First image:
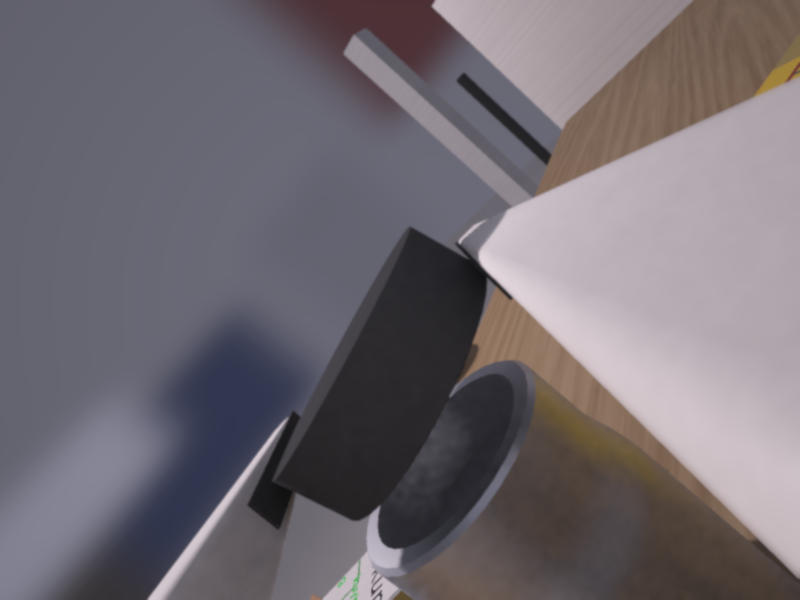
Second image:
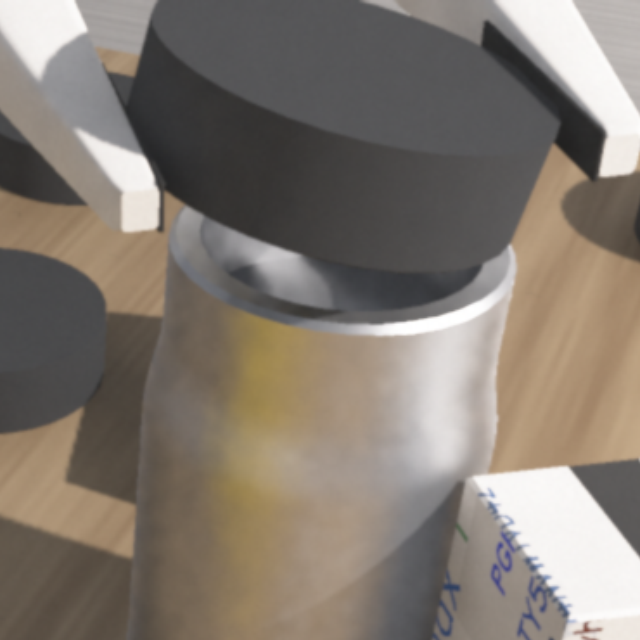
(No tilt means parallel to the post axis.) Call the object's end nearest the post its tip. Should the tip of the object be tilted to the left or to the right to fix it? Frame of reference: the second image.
The tip should be tilted to the right.
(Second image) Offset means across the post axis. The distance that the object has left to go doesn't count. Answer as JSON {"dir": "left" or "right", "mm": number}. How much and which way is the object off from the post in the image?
{"dir": "left", "mm": 4}
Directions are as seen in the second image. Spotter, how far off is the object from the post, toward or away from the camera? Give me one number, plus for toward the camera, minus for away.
+5 mm
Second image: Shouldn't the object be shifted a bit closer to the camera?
No
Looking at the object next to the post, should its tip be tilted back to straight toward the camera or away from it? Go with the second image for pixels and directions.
Its tip should be tilted back away from the camera.
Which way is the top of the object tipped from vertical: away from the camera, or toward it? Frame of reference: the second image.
away
